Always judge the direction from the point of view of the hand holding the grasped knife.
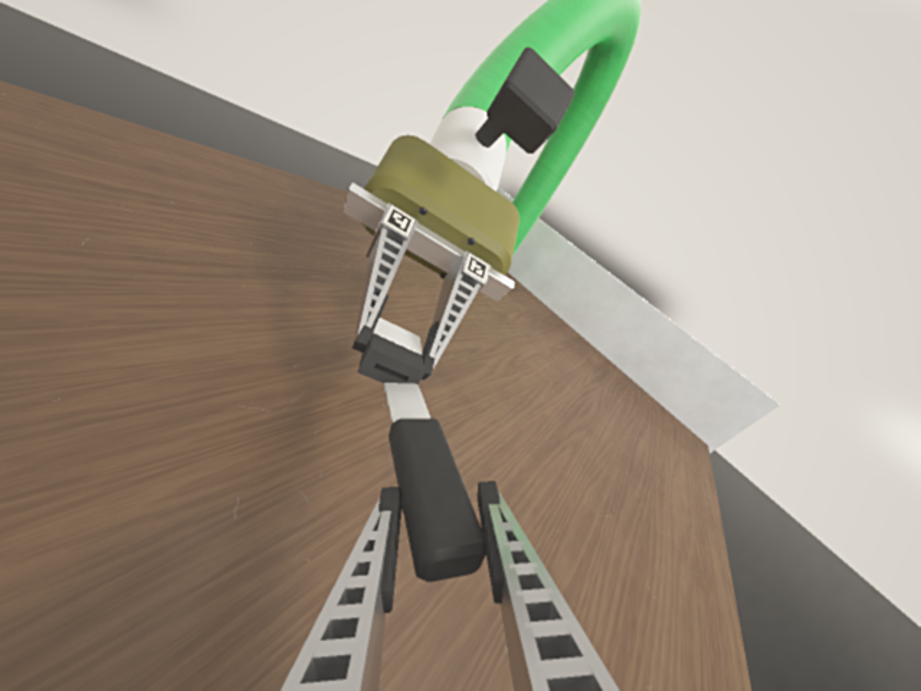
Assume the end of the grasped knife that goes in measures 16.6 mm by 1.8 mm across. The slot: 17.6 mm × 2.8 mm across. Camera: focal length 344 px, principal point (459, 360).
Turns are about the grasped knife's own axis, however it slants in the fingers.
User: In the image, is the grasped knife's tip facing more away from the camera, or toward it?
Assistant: away
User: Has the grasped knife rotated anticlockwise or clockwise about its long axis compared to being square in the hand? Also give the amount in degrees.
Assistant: clockwise, 15 deg
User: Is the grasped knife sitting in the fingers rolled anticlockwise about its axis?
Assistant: no
